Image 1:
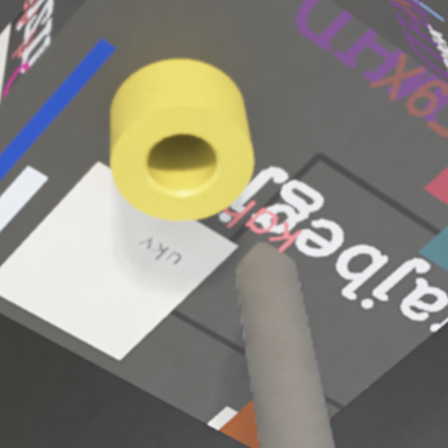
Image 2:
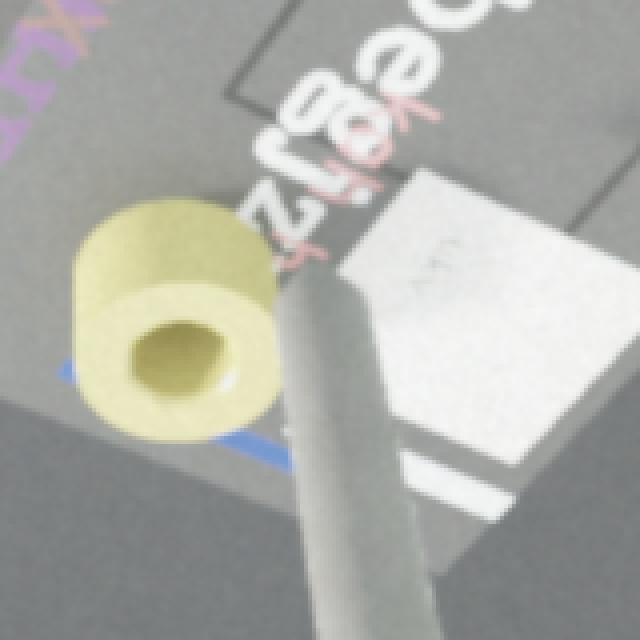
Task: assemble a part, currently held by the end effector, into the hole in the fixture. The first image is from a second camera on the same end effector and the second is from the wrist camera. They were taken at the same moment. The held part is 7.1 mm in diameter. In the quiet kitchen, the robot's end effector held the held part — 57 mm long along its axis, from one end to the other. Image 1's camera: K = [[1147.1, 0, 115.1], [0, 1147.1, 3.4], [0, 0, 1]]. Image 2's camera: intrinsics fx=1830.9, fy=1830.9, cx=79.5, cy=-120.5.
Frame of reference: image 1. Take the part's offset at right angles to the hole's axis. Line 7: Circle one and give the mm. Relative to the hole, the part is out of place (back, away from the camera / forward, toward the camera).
Back, away from the camera, 12 mm
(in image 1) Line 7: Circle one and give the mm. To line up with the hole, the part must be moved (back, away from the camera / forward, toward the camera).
Forward, toward the camera, 12 mm
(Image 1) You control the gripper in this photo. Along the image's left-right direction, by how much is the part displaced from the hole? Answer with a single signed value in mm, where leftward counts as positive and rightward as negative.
-8 mm
